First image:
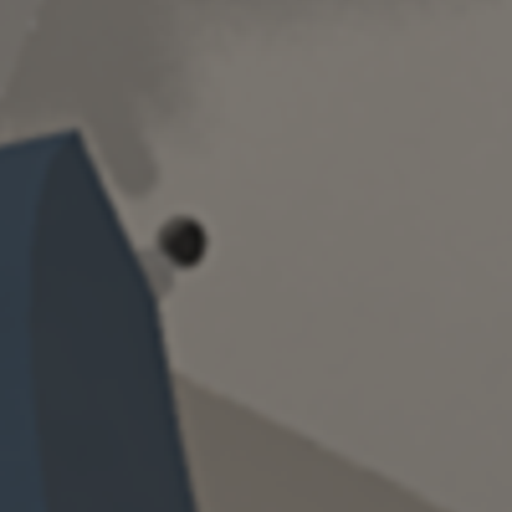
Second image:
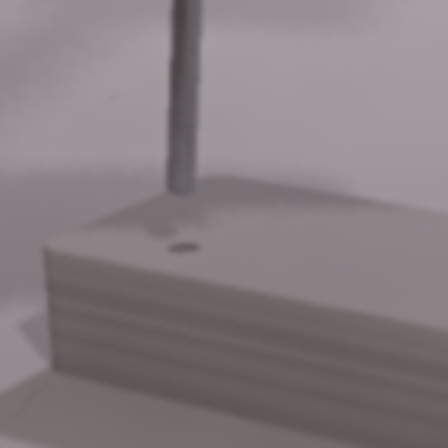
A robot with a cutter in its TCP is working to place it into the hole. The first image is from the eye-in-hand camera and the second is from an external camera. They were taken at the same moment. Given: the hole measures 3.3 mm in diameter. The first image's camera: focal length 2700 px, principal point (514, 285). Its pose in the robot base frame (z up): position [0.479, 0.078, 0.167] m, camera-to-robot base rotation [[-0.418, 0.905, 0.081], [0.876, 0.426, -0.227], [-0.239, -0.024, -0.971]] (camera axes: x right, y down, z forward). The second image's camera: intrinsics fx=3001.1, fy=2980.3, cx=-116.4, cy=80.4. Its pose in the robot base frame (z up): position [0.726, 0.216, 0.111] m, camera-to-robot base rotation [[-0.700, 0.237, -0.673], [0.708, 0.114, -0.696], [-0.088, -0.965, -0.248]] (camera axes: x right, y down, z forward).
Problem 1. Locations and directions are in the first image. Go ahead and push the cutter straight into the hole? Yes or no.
No. Tilt the cutter's tail end 2 degrees up in the image and 6 degrees away from the camera, pivoting on its leading end. Move the cutter 2.1 mm up in the image and 1.0 mm away from the camera. Then guide it straight in.
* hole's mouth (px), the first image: (181, 242)
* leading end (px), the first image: (150, 275)
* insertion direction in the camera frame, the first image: [0.24, 0.02, 0.97]
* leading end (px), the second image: (180, 191)
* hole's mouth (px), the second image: (182, 247)
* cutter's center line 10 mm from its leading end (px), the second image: (183, 100)
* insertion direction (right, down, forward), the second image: [0.09, 0.96, 0.25]
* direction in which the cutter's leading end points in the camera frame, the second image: [0.00, 0.94, 0.33]
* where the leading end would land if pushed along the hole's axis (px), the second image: (185, 254)
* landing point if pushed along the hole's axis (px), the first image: (192, 278)
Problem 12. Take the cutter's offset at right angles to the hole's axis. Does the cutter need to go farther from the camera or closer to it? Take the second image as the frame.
Farther from the camera, by 2.3 mm.
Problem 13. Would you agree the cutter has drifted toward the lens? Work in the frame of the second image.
Yes
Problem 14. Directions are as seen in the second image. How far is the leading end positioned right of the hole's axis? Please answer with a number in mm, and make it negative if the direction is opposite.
0.2
